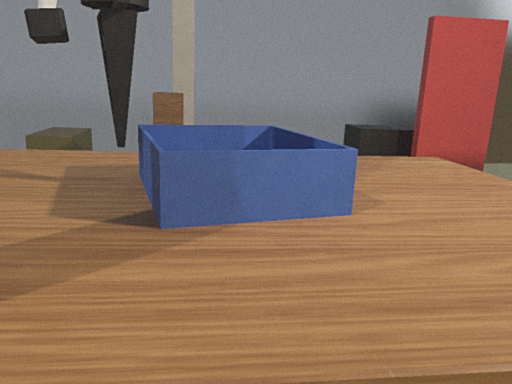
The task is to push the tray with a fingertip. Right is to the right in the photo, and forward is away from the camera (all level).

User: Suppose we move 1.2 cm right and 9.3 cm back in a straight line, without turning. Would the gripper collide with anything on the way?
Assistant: No
